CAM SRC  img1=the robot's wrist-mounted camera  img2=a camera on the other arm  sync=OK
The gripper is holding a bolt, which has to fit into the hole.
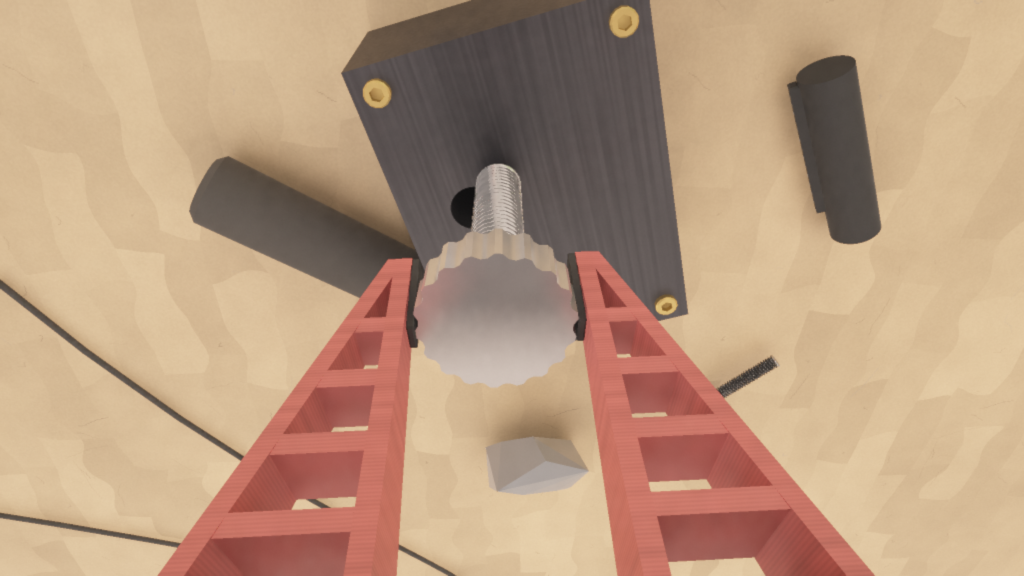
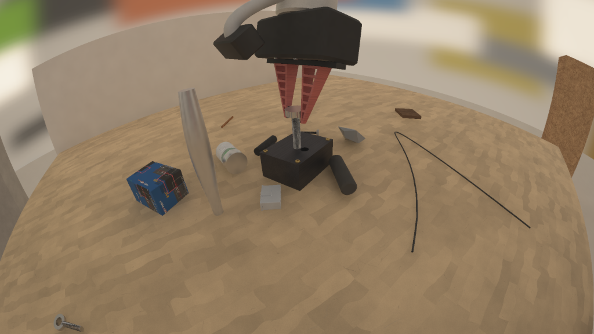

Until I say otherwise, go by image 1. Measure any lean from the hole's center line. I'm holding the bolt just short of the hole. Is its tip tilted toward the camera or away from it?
Away from the camera.
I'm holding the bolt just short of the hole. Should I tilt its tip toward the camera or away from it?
Toward the camera.
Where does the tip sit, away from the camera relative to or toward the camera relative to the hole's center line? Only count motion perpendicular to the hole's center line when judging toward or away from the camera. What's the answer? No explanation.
Toward
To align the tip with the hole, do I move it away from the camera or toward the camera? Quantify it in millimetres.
Away, 7.3 mm
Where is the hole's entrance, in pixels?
(474, 208)
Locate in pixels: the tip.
(498, 184)
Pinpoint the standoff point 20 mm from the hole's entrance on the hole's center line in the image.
(474, 254)
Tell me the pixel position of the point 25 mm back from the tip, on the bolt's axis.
(497, 238)
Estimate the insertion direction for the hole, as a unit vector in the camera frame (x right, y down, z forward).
[-0.05, -0.57, 0.82]
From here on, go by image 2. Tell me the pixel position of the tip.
(297, 147)
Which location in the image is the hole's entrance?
(304, 149)
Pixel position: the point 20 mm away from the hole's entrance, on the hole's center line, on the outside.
(304, 134)
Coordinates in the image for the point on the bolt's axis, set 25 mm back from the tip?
(296, 129)
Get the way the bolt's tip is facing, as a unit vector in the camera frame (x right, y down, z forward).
[0.05, 0.82, 0.57]
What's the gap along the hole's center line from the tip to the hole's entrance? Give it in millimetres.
3.0 mm
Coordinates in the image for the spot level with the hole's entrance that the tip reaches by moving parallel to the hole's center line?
(297, 149)
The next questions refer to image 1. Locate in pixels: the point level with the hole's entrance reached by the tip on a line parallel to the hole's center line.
(497, 178)
